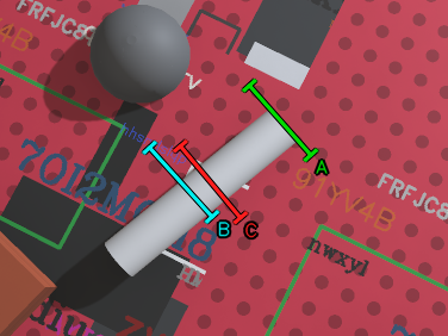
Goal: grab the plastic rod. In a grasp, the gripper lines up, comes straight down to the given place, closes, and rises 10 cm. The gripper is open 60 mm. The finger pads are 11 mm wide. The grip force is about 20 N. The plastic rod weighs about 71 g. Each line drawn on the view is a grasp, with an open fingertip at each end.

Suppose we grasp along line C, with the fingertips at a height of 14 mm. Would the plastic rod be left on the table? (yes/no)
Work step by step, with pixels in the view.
Open fingertips: (180, 146) and (240, 217)
Way in: clear.
The fingers overlap it by 13 mm from their tips.
Width at the pads: 26 mm
Once gripped, the pads press on it about 5° from head-on.
Weight: about 71 g
Center of mass: (202, 191), 8 mm horizontally from the middle of where it's gripped
The pads can hold that.
Answer: no
